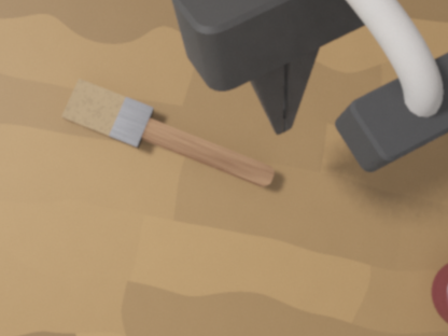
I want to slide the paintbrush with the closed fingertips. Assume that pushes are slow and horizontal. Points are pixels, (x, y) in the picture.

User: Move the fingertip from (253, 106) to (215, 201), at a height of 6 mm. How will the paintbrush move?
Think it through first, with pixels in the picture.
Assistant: In the picture, it goes mostly down.
The center of mass is at (153, 131).
The push's line passes right of the center of mass.
Pushing down, right of the center of mass, turns it clockwise.
Answer: It slides, and turns clockwise by about 25° (seen from above).
